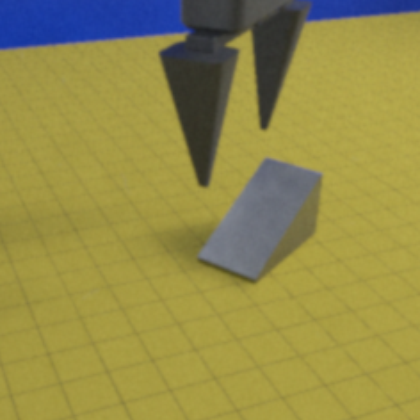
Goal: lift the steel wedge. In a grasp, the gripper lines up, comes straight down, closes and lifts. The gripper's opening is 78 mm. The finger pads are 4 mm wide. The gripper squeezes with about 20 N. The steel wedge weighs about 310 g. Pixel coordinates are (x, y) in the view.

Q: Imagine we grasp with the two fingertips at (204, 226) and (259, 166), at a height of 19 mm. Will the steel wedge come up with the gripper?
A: No
